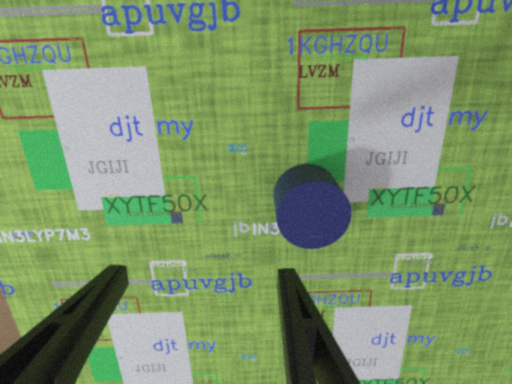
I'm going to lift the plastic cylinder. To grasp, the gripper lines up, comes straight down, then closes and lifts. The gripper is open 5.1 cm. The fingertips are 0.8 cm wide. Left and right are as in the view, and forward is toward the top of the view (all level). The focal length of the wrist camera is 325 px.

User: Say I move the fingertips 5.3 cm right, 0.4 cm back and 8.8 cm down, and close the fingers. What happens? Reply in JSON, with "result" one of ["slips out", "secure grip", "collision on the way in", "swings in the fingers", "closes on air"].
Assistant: {"result": "secure grip"}

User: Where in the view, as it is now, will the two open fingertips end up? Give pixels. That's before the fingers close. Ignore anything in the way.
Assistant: [271, 190] and [356, 192]

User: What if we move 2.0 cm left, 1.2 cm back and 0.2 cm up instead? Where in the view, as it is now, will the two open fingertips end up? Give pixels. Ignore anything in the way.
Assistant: [72, 308] and [218, 310]

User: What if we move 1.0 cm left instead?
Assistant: [98, 274] and [247, 277]
